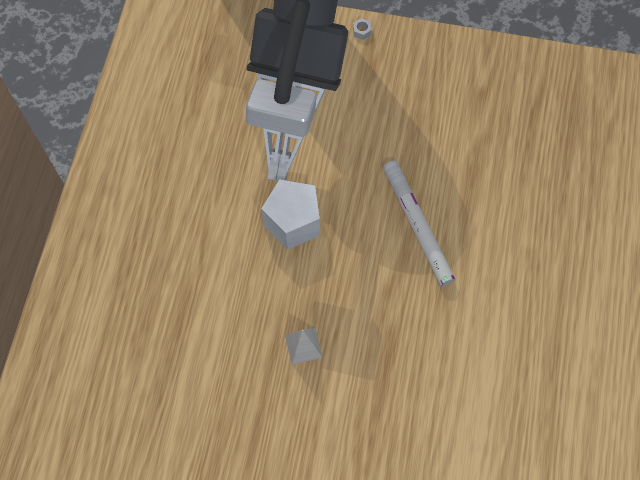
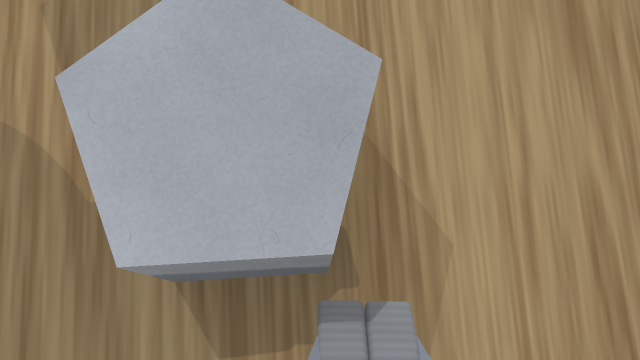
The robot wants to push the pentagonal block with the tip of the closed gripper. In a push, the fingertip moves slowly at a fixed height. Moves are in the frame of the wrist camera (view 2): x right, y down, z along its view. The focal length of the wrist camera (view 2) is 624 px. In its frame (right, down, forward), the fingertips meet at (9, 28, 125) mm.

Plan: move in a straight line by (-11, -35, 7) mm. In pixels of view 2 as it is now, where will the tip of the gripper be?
(307, 150)

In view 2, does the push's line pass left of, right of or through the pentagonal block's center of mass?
Right of it

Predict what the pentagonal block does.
It slides, and turns counterclockwise by about 20° (seen from above).

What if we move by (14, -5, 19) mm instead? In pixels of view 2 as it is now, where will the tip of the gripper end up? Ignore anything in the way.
(418, 282)
